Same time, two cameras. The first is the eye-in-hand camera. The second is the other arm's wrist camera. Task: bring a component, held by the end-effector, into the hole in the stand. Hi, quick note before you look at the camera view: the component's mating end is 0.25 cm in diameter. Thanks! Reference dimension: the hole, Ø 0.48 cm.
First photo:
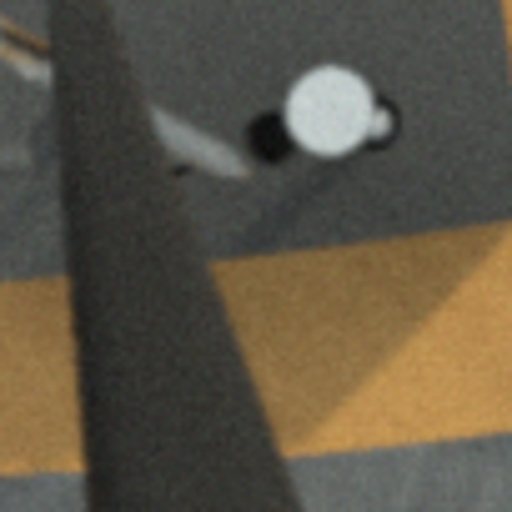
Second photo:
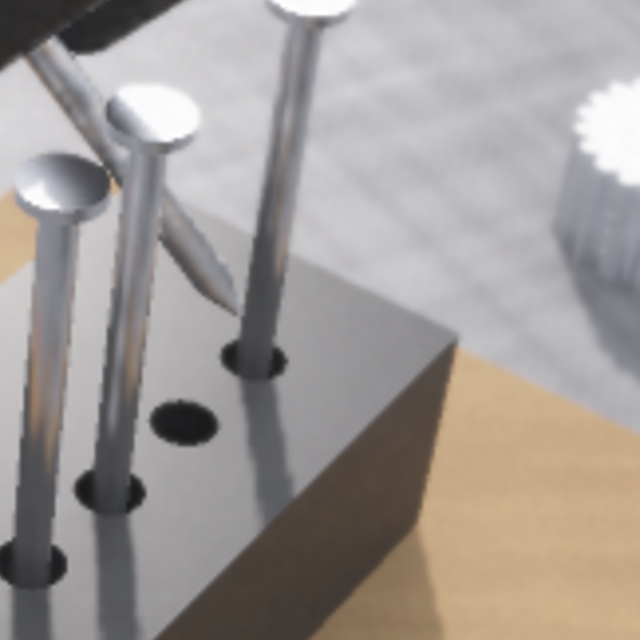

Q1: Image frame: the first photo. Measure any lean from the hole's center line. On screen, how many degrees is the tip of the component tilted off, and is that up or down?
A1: 20°, down
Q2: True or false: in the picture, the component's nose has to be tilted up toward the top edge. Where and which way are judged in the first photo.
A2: True
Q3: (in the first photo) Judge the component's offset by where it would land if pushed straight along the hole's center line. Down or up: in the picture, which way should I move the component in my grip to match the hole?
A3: up
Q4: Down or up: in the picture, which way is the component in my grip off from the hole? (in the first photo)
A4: down
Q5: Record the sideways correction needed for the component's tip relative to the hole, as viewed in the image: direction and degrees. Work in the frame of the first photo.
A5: Left, 27°
